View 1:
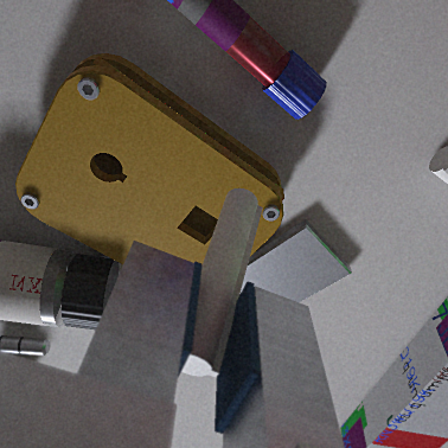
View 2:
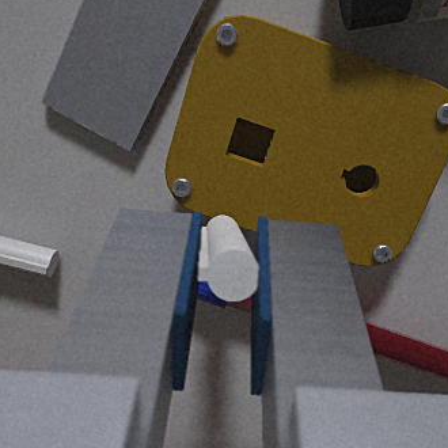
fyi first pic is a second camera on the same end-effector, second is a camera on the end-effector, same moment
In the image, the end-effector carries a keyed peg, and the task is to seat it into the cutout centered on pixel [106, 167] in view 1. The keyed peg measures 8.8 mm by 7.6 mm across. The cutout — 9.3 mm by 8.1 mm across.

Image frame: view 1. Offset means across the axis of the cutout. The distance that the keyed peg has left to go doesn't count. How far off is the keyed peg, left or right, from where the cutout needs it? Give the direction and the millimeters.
33 mm right
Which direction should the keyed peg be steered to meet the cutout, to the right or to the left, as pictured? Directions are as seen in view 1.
It should be steered to the left.
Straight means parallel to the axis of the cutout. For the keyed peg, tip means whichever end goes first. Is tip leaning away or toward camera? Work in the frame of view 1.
toward
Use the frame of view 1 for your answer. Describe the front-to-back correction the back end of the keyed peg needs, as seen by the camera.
Leaning toward the camera
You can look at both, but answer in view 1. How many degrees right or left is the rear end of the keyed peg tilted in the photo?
7° left.
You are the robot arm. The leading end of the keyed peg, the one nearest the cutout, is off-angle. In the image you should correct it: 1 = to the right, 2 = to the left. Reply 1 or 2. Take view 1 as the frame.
2
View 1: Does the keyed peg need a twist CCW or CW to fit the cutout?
It needs a 14° twist CW.
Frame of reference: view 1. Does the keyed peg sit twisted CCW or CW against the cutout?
It sits twisted 14° CCW.
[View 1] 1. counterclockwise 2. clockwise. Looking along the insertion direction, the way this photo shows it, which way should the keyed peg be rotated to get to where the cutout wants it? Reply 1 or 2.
2
